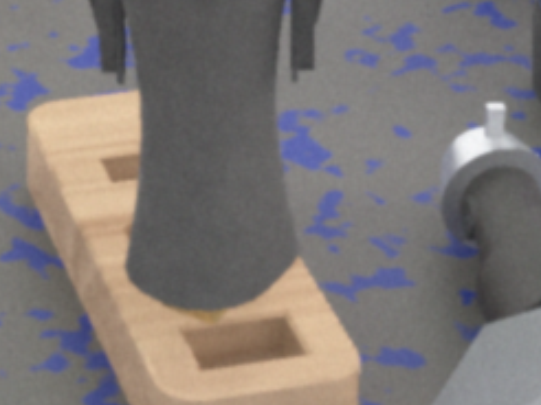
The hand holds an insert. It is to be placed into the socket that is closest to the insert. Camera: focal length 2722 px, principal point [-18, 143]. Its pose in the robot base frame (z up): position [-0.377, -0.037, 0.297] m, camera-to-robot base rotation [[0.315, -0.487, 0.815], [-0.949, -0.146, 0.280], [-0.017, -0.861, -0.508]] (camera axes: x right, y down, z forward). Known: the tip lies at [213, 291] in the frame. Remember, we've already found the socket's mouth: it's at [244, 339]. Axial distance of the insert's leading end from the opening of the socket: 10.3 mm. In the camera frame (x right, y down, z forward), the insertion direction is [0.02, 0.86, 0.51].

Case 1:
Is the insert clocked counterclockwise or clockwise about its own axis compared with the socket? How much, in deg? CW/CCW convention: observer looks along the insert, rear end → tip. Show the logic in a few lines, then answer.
Across its tip, its midline runs from [189, 282] to [237, 300]
Matched to the socket, that would run from [205, 274] to [222, 308]
So it's rolled about 41° counterclockwise
=> Counterclockwise, 41 degrees
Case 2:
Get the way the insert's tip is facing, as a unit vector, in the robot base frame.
[0.08, -0.03, -1.00]
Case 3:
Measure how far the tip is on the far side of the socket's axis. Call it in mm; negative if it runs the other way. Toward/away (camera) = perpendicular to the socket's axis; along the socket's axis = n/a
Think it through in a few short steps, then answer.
Tip at [213, 291], socket at [244, 339]
Gap along the axis ≈ 10.3 mm
Pushed straight in, it lands at [211, 343]
Its miss has a component of 4.6 px to the near side
Scale that way ≈ 3.43 px/mm
Offset = 4.6 / 3.43 = 1.3 mm
=> -1.3
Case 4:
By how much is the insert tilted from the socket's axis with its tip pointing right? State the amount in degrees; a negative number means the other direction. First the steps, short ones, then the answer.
Tip at [213, 291]
50 mm back along its center line: [206, 33]
If it were straight, that would be at [221, 21]
The difference has a component of 14.5 px left
At about 6.5 px/mm, that's 14.5 / 6.5 = 2.2 mm
Its rear end leans asin(2.2 / 50) = 3° that way, so its tip points right
=> 3
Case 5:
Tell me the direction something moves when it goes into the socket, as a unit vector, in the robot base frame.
[0.00, 0.00, -1.00]
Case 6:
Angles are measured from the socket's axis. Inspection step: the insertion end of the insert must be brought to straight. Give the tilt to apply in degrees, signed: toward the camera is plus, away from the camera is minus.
4°
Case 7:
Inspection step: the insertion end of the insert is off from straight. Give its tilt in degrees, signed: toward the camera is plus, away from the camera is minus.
-4°
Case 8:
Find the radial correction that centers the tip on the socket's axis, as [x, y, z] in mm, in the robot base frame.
[2.5, -4.9, 0.0]
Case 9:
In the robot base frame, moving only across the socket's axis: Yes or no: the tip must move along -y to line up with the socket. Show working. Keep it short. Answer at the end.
Move right ≈ 5.3 mm, along [0.22, -0.98, 0.00]
Move to the far side ≈ 1.3 mm, along [0.98, 0.22, 0.00]
y: 5.3 × -0.98 + 1.3 × 0.22 = -4.9 mm
=> Yes
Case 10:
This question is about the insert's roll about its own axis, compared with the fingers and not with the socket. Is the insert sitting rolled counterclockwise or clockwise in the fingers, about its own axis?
Clockwise
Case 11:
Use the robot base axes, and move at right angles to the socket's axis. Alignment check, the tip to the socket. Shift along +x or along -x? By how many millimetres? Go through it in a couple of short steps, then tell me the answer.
Move right ≈ 5.3 mm, along [0.22, -0.98, 0.00]
Move to the far side ≈ 1.3 mm, along [0.98, 0.22, 0.00]
x: 5.3 × 0.22 + 1.3 × 0.98 = 2.4 mm
=> +x, 2.4 mm
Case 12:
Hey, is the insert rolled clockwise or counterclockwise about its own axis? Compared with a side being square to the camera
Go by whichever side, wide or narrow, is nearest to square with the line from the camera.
Clockwise
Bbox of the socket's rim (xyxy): [180, 312, 308, 368]
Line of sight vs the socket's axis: 55 degrees
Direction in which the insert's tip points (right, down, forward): [0.07, 0.82, 0.56]
